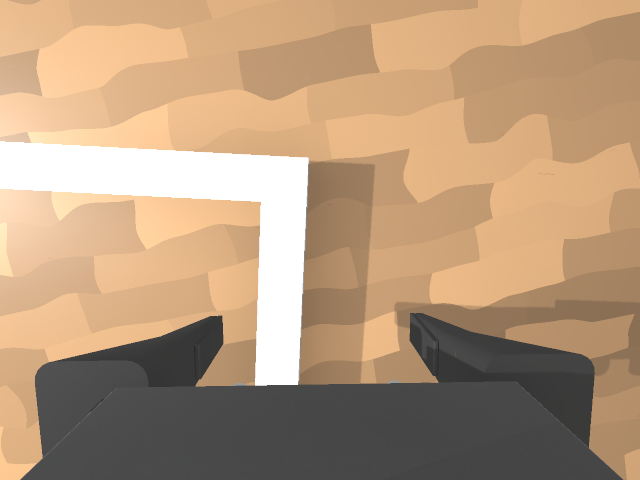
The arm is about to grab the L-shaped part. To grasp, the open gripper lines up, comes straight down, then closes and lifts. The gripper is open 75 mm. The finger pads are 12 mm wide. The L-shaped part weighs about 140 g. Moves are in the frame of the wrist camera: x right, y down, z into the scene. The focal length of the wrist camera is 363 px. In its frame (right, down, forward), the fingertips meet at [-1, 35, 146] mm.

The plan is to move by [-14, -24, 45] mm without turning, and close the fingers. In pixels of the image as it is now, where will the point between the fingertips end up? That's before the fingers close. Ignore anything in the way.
[290, 262]

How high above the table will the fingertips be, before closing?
10 mm

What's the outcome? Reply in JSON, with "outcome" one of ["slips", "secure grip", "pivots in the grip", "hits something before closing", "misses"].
{"outcome": "secure grip"}

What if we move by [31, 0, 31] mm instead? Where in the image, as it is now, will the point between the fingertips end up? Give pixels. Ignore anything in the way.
[381, 312]

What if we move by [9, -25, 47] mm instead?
[334, 260]

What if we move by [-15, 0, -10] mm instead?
[277, 334]

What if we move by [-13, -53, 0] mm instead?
[284, 195]

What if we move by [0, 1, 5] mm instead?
[316, 327]

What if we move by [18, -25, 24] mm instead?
[355, 263]

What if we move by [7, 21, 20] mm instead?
[332, 362]
